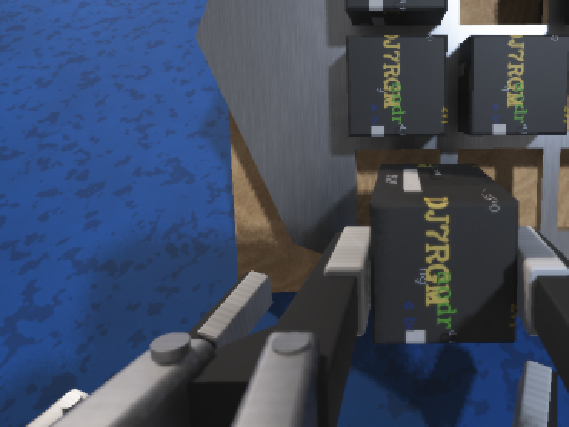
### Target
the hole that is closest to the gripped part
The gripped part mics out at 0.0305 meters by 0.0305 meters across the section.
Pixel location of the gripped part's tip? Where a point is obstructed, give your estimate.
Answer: (427, 209)
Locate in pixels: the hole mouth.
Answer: (398, 191)
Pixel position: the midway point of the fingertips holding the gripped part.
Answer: (437, 252)
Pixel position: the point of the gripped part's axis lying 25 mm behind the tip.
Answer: (432, 229)
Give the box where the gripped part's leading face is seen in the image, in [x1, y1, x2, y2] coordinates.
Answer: [384, 166, 471, 251]
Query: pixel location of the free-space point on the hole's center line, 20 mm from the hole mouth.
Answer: (398, 203)
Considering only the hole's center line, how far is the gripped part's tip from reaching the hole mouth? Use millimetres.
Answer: Can't tell exactly when looking along the axis: about 3 to 21 mm. A side view would settle it.
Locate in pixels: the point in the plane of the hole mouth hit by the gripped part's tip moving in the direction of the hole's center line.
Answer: (424, 198)
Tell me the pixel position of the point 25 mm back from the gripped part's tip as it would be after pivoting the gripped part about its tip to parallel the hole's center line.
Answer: (433, 230)
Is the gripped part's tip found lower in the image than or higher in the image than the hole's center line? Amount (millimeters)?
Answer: 2.6 mm lower
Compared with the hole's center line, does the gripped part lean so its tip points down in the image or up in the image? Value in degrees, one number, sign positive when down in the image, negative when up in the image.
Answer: 0
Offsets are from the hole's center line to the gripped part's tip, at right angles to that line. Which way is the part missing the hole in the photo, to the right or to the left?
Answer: It's missing it to the right.
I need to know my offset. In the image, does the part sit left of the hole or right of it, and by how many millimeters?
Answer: Right of it, 9.8 mm
